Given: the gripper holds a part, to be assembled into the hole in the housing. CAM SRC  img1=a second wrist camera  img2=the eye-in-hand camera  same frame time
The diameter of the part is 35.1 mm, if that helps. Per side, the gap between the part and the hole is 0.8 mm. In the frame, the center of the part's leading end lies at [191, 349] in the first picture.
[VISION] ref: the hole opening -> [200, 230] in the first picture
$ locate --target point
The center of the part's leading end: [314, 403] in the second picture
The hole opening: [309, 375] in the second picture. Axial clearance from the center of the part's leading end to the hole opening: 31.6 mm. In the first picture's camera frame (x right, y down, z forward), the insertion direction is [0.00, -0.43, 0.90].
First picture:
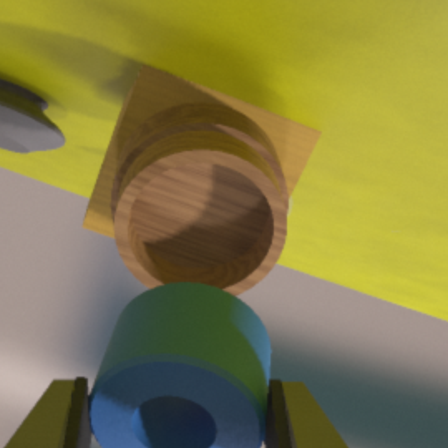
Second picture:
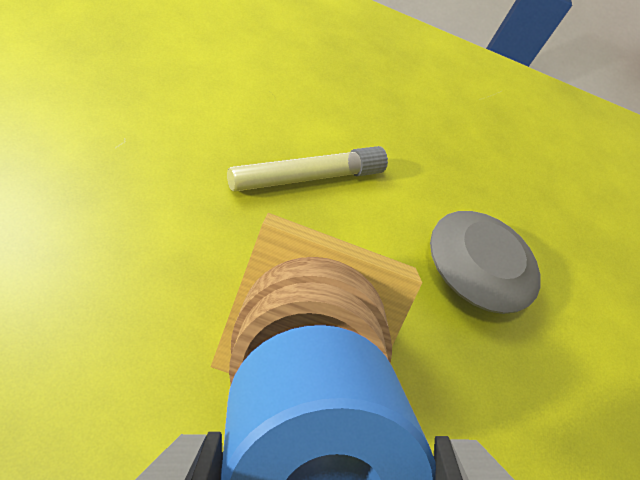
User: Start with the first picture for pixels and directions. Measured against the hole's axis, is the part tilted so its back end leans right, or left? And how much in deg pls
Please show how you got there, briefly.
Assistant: Leading end at [191, 349]
20 mm back along its center line: [178, 409]
If it were straight, that would be at [191, 410]
The difference has a component of 13.7 px left
At about 5.05 px/mm, that's 13.7 / 5.05 = 2.7 mm
Its back end leans asin(2.7 / 20) = 8° that way, so its leading end points right
=> 8° left

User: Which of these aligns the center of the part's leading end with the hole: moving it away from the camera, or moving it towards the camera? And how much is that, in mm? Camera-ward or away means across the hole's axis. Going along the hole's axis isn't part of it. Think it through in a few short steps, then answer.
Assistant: The first picture: leading end at [191, 349], hole at [200, 230]
The second picture: leading end at [314, 403], hole at [309, 375]
Let g be the gap along the axis, d the offset away from the first picture's camera, and s the offset to the right in the first picture
s ≈ -2.9 mm
In the first picture it looks 26.1 mm out along the axis: 0.48 g + 0.88 d + 0.01 s = 26.1
In the second picture it looks 5.4 mm out along the axis: 0.52 g - 0.85 d + 0.09 s = 5.4
Solving: g = 31.4 mm, d = 12.6 mm
=> 12.6 mm towards

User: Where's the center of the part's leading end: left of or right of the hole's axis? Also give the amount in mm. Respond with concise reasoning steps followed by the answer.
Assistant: Leading end at [191, 349], hole at [200, 230]
Gap along the axis ≈ 31.6 mm
Pushed straight in, it lands at [190, 274]
Its miss has a component of 11.7 px left
Scale that way ≈ 3.96 px/mm
Offset = 11.7 / 3.96 = 3.0 mm
=> 3.0 mm left

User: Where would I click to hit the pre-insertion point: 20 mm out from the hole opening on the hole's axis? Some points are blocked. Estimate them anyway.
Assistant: [202, 273]

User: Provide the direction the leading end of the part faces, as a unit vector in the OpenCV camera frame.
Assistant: [0.13, -0.42, 0.90]

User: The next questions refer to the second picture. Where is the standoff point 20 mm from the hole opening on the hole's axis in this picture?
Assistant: [305, 421]

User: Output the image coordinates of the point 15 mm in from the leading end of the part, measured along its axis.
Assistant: [323, 453]

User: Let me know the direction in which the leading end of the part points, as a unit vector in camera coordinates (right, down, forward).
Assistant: [-0.11, -0.29, 0.95]

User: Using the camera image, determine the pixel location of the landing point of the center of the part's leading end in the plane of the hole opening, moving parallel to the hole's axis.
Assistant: [318, 332]

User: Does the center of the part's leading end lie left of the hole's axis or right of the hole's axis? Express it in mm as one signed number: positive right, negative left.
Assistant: 1.7

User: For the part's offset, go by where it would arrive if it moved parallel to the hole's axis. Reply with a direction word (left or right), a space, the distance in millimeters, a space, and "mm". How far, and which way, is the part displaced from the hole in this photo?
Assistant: right 1.7 mm
